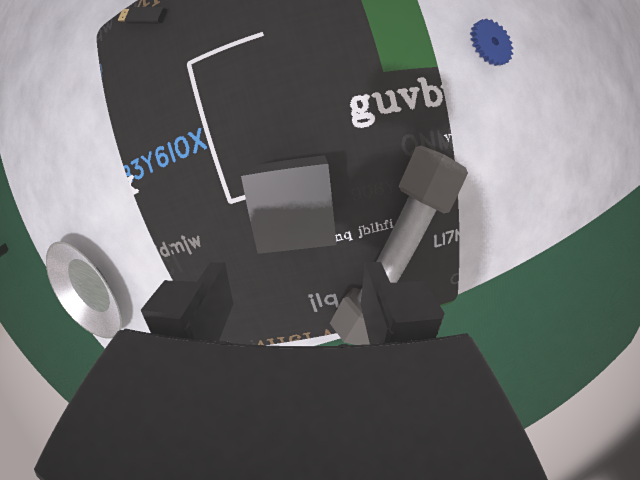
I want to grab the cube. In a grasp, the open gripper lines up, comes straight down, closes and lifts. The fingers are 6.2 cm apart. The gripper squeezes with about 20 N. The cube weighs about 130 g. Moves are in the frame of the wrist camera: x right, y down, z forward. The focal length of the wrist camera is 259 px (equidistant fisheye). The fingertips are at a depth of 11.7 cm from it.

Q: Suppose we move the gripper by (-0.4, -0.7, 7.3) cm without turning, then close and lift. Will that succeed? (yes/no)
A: no
